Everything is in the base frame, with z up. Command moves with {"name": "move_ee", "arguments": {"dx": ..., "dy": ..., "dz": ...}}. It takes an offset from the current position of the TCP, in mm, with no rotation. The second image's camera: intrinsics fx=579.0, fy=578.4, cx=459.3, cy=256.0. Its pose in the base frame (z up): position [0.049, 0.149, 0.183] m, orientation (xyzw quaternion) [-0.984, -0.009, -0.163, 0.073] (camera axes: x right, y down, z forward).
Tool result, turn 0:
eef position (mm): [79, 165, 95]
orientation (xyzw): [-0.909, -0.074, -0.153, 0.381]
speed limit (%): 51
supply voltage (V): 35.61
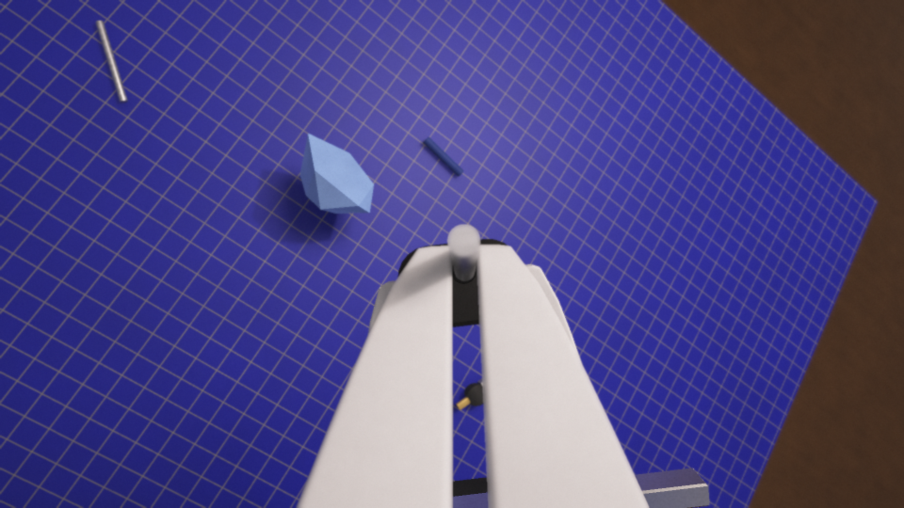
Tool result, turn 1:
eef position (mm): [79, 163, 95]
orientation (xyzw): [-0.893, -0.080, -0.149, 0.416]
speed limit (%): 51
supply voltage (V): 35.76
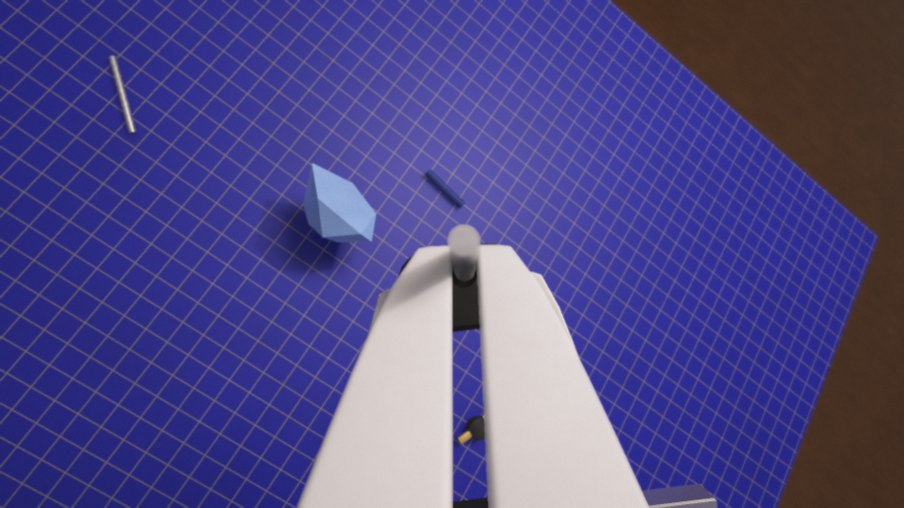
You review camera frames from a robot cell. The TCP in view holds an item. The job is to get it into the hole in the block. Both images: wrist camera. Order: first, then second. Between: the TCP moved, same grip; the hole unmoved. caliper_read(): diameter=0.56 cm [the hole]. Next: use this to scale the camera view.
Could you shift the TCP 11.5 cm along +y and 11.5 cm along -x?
{"name": "move_ee", "arguments": {"dx": -115, "dy": 115, "dz": 0}}
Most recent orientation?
[-0.893, -0.080, -0.149, 0.416]
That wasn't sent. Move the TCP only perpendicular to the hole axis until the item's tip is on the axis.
{"name": "move_ee", "arguments": {"dx": 0, "dy": 0, "dz": 0}}
